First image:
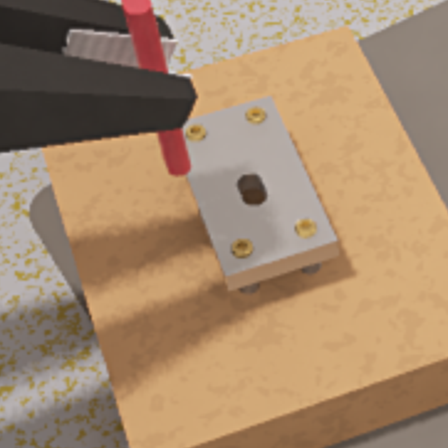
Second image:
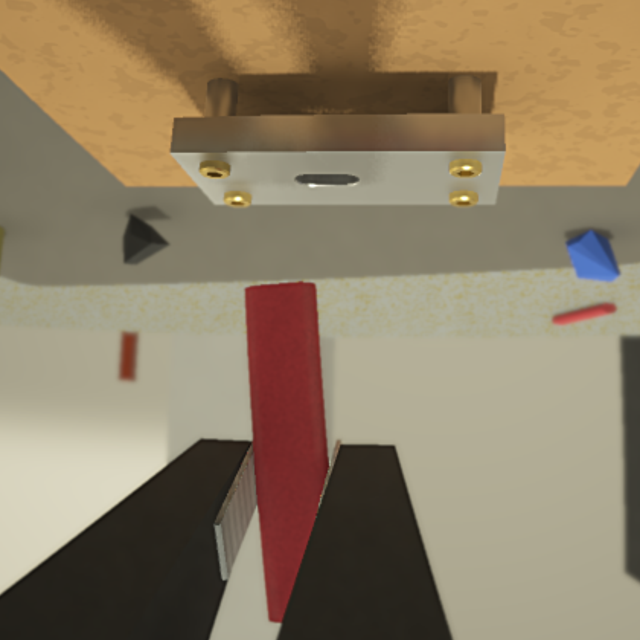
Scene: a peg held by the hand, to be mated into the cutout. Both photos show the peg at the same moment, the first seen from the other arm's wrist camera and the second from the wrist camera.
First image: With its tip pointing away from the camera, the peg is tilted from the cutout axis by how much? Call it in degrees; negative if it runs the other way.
-5.4
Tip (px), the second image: (280, 287)
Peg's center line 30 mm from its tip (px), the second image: (296, 517)
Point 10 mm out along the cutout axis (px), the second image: (324, 242)
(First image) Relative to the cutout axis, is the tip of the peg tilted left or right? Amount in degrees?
Right, 1.1°
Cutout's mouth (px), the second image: (327, 180)
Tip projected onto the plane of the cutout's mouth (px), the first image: (190, 219)
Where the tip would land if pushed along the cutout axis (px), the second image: (288, 144)
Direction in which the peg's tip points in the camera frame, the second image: [-0.10, -0.95, 0.30]
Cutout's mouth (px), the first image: (251, 188)
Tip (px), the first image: (177, 161)
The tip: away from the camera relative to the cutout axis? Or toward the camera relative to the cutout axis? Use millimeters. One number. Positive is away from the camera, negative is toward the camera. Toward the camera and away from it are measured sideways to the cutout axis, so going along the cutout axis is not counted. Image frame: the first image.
-5
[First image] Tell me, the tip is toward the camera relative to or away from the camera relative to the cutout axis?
Toward
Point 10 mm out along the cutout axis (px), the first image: (246, 160)
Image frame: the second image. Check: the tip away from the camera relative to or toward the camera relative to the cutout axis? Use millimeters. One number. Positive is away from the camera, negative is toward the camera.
-15
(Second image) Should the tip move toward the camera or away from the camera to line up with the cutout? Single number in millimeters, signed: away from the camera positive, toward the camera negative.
15
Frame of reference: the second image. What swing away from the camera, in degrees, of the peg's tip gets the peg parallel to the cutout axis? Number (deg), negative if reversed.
-1.3
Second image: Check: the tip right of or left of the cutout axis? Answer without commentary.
Left
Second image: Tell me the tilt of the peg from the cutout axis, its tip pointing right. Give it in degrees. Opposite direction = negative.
-5.4
